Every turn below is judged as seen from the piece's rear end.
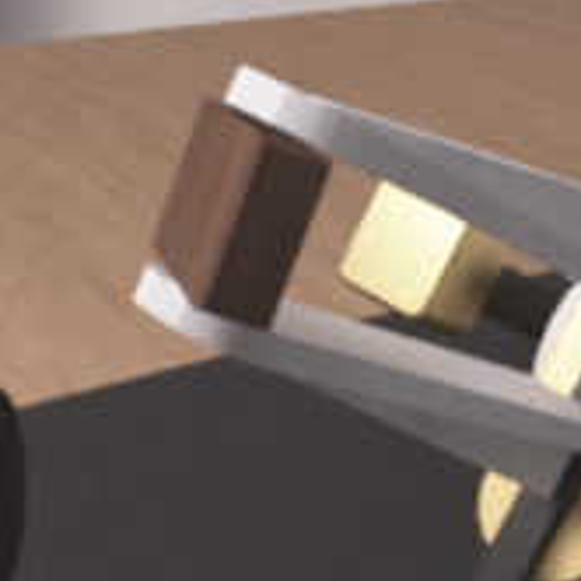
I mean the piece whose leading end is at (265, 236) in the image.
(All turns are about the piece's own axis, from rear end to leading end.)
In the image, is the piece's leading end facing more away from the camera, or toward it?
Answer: Toward

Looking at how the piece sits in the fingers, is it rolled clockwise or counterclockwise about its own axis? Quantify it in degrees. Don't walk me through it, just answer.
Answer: 5.9 degrees clockwise

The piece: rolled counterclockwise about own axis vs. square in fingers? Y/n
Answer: No
